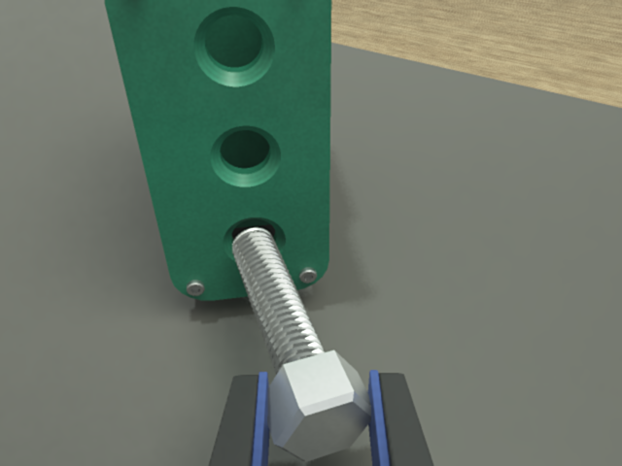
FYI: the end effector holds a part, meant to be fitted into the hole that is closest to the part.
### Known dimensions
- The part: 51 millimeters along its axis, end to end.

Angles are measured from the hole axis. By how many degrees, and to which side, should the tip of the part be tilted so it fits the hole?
10.3° to the right

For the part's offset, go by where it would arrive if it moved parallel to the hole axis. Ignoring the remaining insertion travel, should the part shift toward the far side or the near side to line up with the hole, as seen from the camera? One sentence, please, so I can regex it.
It should shift toward the far side.

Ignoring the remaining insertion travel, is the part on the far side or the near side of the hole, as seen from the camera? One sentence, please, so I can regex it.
It is on the near side.
